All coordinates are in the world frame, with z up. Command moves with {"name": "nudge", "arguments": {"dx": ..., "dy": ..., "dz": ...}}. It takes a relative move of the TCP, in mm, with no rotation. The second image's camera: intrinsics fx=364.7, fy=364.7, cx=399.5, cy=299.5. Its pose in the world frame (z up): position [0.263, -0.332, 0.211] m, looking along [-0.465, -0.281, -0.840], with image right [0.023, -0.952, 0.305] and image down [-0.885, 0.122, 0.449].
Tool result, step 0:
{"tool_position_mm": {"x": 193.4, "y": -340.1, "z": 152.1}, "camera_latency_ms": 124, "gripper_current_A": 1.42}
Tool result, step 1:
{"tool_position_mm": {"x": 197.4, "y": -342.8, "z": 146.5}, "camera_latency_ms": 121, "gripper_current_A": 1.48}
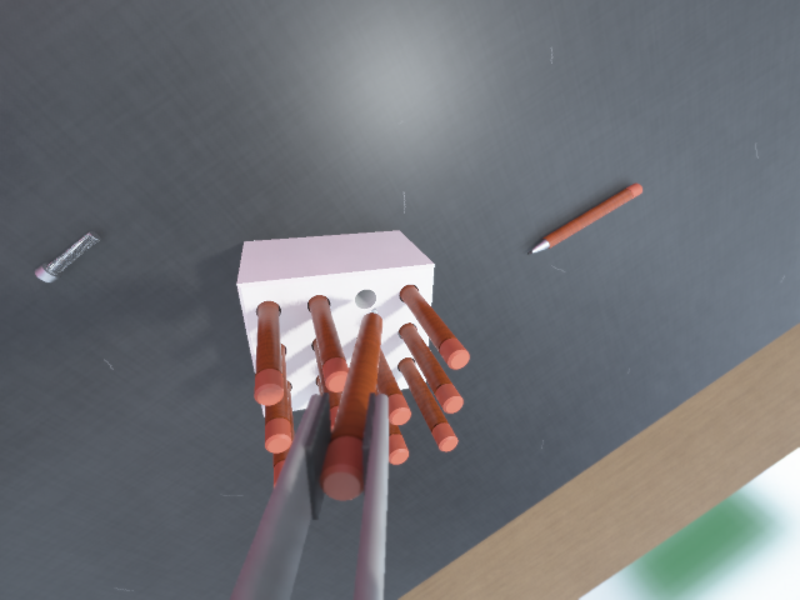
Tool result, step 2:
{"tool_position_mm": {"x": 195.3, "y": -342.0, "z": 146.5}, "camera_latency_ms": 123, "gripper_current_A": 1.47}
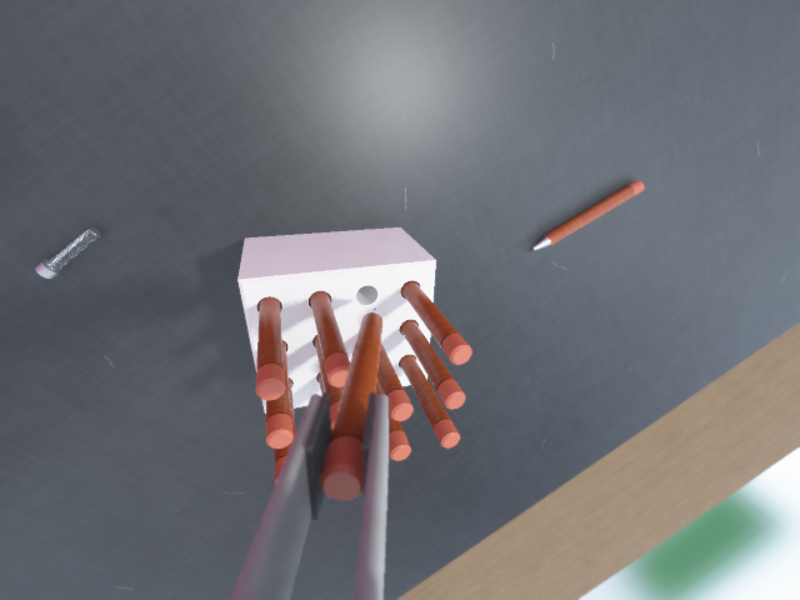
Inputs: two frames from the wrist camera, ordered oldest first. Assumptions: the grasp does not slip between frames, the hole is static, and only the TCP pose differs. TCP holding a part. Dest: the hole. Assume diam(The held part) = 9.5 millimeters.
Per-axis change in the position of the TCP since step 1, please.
{"x": -2.1, "y": 0.8, "z": 0.0}

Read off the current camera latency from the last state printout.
123 ms

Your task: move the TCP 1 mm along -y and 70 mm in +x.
{"name": "nudge", "arguments": {"dx": 70.0, "dy": -1.0, "dz": 0.0}}
